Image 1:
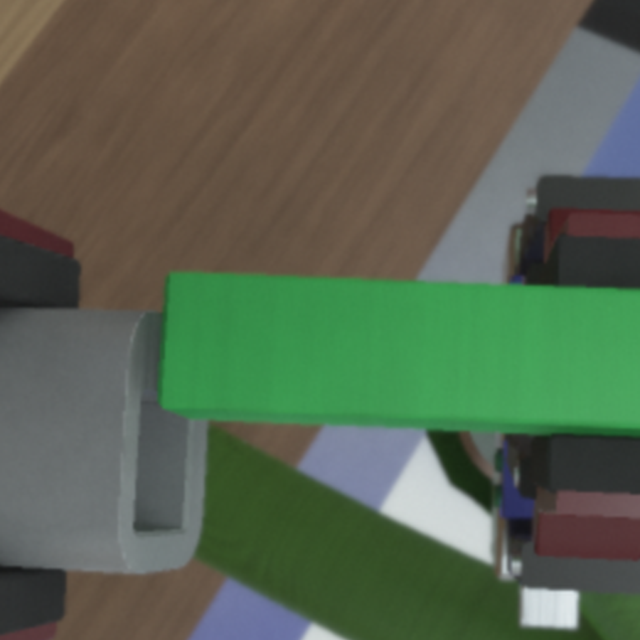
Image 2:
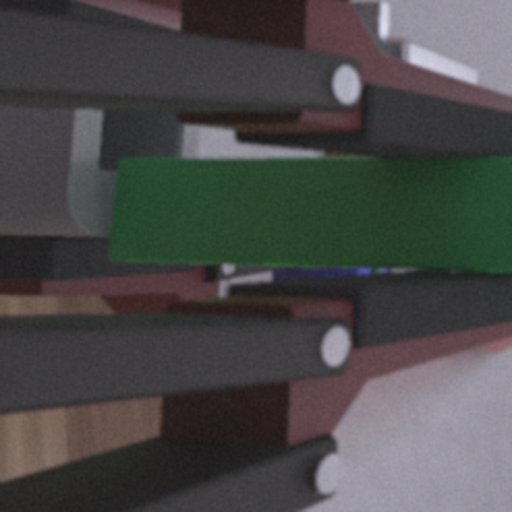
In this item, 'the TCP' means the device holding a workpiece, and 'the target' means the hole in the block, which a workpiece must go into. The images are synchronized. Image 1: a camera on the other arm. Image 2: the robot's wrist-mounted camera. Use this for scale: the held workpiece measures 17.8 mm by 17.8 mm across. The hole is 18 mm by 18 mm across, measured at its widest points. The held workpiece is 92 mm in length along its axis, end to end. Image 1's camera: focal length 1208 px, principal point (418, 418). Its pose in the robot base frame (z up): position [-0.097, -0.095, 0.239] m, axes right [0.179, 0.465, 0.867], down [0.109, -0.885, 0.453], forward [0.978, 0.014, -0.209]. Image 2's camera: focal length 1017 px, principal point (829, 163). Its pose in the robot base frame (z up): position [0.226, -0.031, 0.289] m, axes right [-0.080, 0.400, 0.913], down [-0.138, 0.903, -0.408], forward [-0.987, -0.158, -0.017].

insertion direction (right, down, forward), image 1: [-0.98, -0.03, 0.18]
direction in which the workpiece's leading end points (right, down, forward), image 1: [-1.00, -0.04, 0.04]
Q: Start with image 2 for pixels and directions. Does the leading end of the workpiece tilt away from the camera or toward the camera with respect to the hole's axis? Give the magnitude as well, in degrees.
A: away, 8°
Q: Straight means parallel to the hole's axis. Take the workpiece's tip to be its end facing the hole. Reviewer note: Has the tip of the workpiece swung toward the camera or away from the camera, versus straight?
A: The tip has swung 8° away from the camera.
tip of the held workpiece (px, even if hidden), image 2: (154, 212)
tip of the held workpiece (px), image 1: (175, 348)
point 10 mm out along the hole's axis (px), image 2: (198, 124)
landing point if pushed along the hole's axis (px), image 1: (166, 348)
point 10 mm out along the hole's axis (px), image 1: (236, 467)
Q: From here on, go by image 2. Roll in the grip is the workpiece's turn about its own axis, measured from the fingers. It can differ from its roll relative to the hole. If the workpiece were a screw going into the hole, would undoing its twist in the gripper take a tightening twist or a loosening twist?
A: It would take a loosening twist of 4 degrees.
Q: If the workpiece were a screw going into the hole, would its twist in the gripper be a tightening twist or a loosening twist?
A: It would be a tightening twist of 4 degrees.
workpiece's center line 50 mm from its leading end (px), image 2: (401, 215)
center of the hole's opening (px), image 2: (145, 123)
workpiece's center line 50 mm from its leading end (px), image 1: (546, 363)
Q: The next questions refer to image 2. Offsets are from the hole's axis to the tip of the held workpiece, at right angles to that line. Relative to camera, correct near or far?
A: Near
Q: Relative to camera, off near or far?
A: Far
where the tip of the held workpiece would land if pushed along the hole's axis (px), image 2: (147, 212)
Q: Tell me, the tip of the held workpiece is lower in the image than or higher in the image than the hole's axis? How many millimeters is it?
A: lower, 16 mm
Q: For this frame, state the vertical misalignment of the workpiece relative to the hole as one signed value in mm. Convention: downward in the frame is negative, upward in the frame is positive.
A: -16 mm
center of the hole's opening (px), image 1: (166, 464)
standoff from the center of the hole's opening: 1 mm
